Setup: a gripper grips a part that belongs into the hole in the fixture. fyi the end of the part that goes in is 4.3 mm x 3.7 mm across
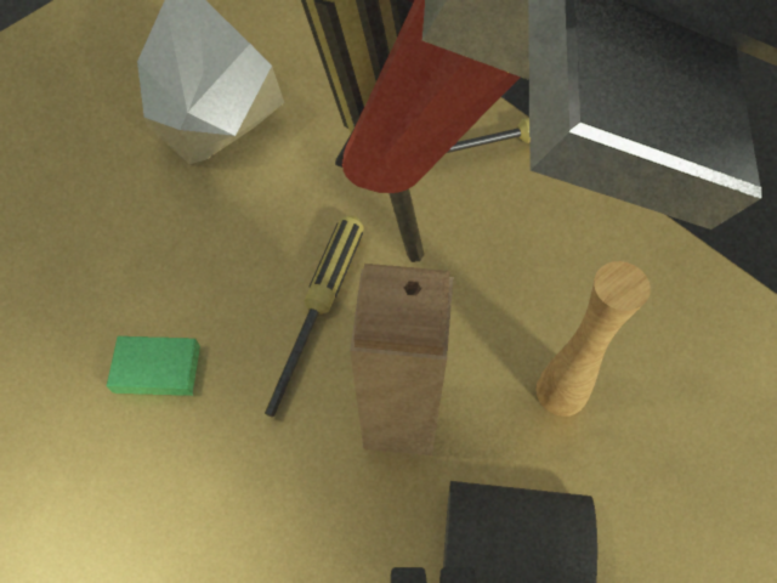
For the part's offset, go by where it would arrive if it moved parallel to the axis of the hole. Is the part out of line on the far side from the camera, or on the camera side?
On the camera side, 5.9 mm.
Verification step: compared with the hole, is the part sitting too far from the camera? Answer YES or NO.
NO
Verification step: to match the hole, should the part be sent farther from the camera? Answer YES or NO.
YES
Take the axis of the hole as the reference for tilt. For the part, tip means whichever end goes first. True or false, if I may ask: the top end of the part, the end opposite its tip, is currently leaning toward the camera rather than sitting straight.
True
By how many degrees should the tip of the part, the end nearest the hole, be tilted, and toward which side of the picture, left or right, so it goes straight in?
7° to the left
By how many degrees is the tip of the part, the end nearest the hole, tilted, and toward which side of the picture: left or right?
7° to the right
